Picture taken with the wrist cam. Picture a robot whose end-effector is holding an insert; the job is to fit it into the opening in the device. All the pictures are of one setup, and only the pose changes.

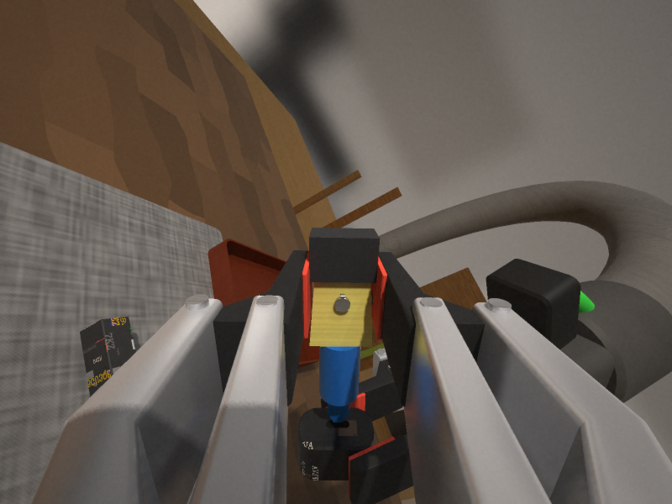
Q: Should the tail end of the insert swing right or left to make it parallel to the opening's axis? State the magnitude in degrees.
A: 0 deg
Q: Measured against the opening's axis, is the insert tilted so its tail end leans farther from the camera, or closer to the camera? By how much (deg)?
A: 0 deg
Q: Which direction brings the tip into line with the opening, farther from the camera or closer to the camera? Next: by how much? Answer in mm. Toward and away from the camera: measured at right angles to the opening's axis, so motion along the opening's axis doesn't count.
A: 0.0 mm
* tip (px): (337, 421)
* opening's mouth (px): (337, 424)
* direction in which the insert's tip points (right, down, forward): [-0.02, 0.95, 0.32]

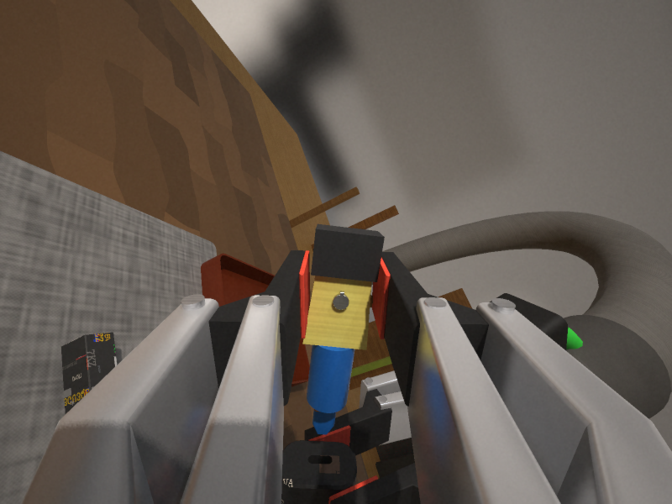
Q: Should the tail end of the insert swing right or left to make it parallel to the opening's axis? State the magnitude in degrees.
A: left, 3 deg
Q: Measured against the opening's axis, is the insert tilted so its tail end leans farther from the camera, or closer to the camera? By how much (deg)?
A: farther, 3 deg
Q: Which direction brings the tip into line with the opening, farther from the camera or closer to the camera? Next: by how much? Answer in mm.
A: closer, 0.3 mm
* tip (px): (322, 433)
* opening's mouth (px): (320, 459)
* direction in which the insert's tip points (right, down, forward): [-0.12, 0.97, 0.22]

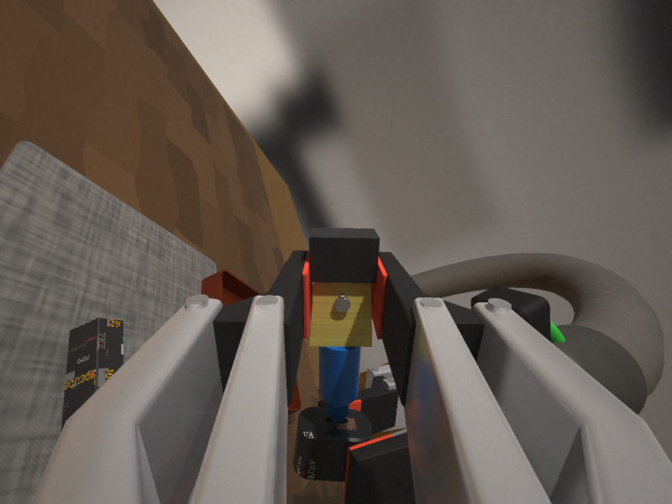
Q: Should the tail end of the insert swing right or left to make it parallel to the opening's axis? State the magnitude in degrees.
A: right, 4 deg
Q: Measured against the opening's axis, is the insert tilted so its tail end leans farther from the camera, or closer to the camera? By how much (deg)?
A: closer, 14 deg
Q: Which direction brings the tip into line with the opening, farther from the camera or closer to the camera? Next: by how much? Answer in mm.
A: farther, 2.2 mm
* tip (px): (337, 421)
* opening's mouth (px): (336, 420)
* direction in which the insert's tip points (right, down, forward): [-0.02, 0.95, 0.32]

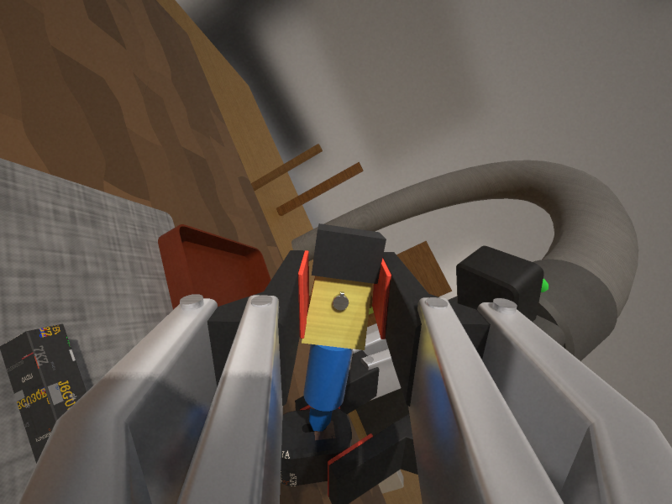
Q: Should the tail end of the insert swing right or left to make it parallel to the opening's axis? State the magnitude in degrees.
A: left, 7 deg
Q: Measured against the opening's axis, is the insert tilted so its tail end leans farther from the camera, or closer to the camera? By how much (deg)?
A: farther, 9 deg
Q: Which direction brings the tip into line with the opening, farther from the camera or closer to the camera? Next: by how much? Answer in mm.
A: farther, 1.5 mm
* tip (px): (318, 430)
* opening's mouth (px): (314, 427)
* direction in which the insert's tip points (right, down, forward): [-0.15, 0.96, 0.24]

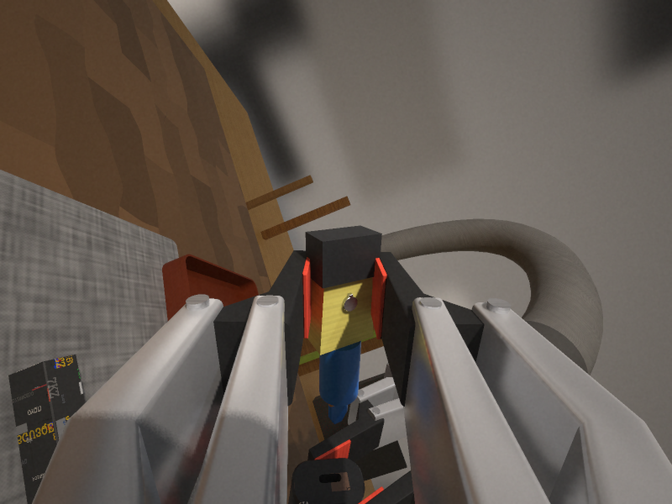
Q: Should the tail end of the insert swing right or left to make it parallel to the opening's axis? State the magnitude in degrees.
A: right, 7 deg
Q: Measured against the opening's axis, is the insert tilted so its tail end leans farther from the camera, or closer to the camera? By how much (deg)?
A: closer, 3 deg
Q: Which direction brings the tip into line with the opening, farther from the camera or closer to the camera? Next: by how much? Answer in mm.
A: closer, 4.3 mm
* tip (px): (337, 421)
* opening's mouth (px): (330, 478)
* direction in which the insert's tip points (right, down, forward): [-0.02, 0.95, 0.32]

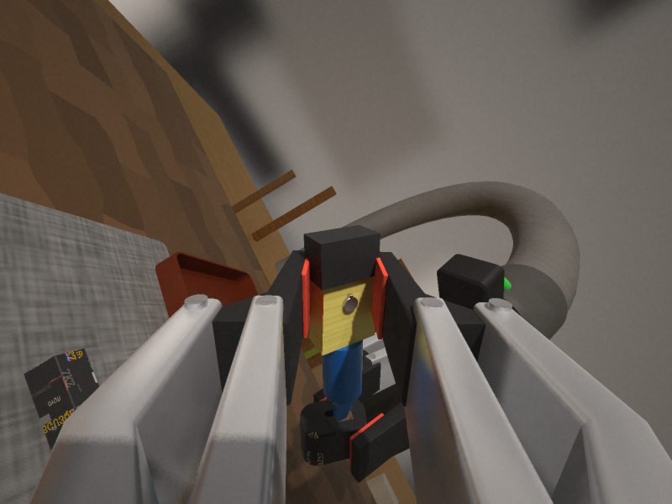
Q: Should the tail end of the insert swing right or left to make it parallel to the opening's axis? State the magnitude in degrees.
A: right, 2 deg
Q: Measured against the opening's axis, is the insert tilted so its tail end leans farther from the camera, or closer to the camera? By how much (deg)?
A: closer, 1 deg
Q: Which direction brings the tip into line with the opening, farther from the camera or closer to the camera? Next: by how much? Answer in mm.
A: farther, 12.9 mm
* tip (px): (342, 418)
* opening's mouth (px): (334, 412)
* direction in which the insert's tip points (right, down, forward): [0.01, 0.94, 0.34]

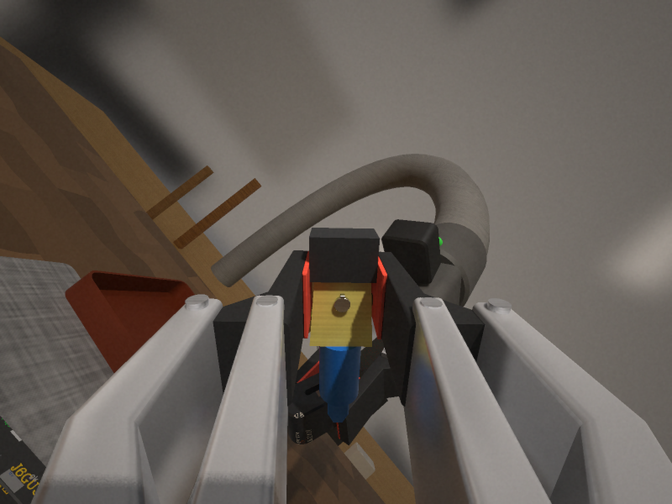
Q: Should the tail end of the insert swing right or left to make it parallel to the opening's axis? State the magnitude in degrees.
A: left, 5 deg
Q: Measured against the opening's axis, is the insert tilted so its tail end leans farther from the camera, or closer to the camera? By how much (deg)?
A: farther, 2 deg
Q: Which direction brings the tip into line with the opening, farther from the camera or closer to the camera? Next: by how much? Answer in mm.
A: farther, 21.7 mm
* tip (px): (337, 421)
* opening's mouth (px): (314, 389)
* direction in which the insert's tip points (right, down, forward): [-0.02, 0.95, 0.32]

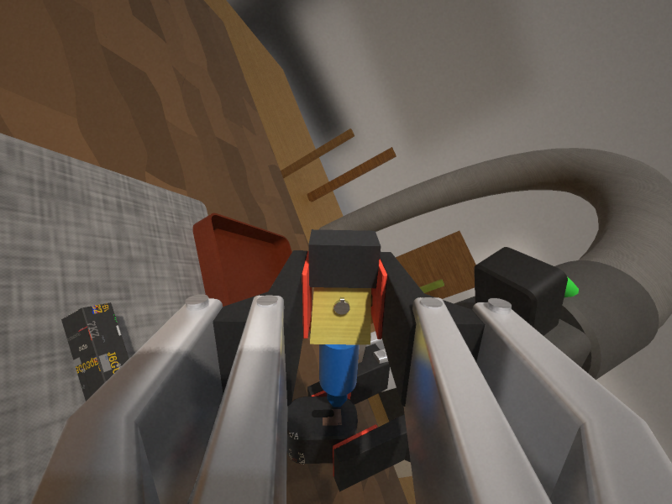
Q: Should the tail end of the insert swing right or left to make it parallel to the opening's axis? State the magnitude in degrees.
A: 0 deg
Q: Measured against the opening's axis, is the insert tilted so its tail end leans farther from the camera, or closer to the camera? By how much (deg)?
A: 0 deg
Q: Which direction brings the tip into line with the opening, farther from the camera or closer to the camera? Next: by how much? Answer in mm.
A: closer, 3.8 mm
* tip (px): (336, 405)
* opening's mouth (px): (322, 413)
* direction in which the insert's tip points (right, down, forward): [-0.03, 0.90, 0.44]
